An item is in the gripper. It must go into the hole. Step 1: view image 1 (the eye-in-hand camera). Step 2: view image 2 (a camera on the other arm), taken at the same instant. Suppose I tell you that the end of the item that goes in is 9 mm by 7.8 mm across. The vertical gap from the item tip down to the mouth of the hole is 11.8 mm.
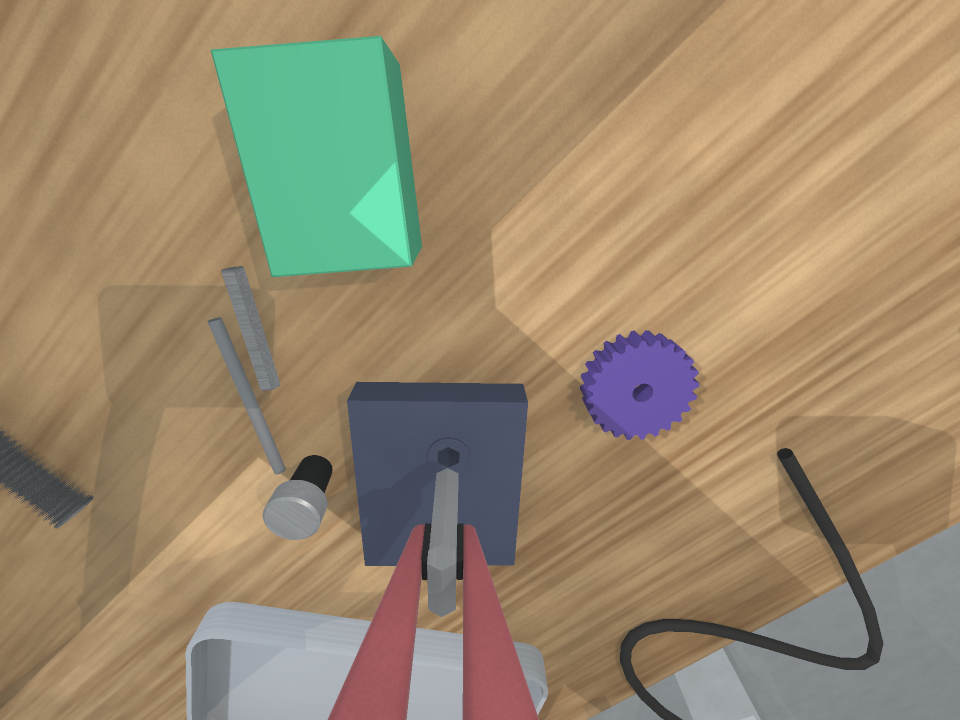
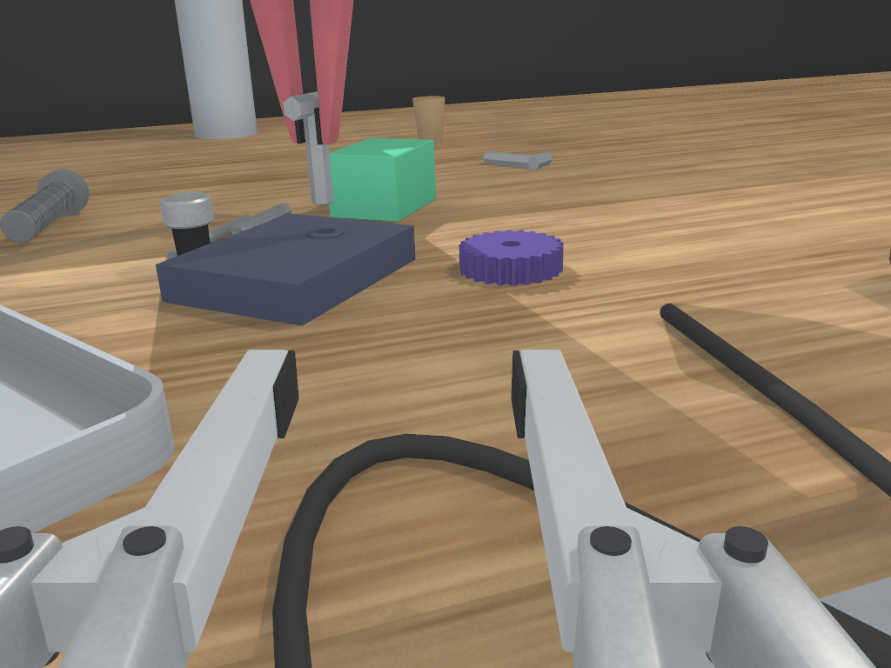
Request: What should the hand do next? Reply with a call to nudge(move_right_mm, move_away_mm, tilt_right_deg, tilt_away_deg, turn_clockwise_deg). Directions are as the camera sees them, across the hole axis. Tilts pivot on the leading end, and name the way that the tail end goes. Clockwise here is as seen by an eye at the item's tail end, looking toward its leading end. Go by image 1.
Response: nudge(-0.2, 0.0, 0, 0, 0)

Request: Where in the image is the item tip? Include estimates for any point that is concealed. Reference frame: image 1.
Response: [447, 477]

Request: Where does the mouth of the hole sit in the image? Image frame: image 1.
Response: [448, 457]

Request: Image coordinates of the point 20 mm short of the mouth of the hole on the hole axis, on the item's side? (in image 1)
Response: [446, 493]

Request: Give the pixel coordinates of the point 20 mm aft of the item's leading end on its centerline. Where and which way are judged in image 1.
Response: [445, 518]

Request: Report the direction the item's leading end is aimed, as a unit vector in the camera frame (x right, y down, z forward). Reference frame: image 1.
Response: [-0.03, -0.41, 0.91]

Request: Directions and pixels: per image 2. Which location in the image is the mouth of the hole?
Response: [325, 230]

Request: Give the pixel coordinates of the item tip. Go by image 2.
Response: [322, 202]

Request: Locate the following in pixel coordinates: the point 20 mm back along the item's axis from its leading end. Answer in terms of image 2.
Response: [318, 153]

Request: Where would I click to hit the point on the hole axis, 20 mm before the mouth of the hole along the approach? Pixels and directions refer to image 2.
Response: [320, 183]

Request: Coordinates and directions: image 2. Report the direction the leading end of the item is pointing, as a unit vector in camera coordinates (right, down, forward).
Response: [0.03, 0.92, 0.38]

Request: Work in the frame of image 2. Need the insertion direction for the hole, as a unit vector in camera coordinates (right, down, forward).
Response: [0.03, 0.92, 0.39]

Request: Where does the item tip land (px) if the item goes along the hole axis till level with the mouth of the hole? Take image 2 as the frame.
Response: [325, 230]

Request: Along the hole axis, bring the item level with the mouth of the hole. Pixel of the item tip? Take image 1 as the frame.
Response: [448, 457]
